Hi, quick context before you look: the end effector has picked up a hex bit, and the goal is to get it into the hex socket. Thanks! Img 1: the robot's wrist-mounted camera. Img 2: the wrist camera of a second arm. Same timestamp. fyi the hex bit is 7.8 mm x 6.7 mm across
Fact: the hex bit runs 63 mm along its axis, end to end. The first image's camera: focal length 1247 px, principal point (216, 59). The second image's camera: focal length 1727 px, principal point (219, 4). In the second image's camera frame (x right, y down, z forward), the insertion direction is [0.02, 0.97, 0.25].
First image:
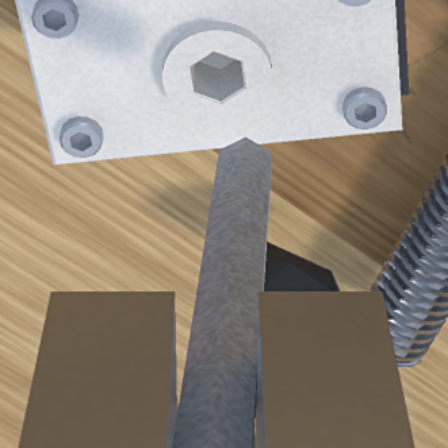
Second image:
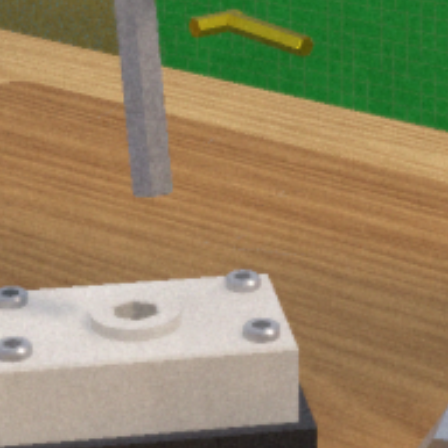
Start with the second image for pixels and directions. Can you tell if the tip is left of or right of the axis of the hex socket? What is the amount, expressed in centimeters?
Right, 0.4 cm
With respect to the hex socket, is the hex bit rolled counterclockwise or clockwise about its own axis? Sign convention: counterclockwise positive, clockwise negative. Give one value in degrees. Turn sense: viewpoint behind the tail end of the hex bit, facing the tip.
-7.0
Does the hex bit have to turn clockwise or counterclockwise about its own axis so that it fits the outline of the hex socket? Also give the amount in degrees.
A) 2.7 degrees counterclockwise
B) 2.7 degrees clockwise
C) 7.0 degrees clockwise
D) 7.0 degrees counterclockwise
D
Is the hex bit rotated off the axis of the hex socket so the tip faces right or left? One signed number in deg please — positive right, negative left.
3.7
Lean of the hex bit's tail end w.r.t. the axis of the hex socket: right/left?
Left
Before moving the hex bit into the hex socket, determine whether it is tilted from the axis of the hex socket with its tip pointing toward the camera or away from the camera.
Toward
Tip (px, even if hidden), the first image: (245, 162)
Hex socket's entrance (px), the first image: (217, 77)
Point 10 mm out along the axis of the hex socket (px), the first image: (217, 116)
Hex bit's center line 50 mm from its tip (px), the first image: (219, 400)
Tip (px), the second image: (153, 193)
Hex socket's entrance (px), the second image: (135, 309)
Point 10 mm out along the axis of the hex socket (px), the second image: (133, 256)
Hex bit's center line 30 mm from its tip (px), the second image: (136, 21)
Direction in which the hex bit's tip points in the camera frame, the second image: [0.09, 0.99, 0.09]
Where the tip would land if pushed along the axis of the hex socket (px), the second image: (156, 308)
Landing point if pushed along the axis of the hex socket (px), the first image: (242, 75)
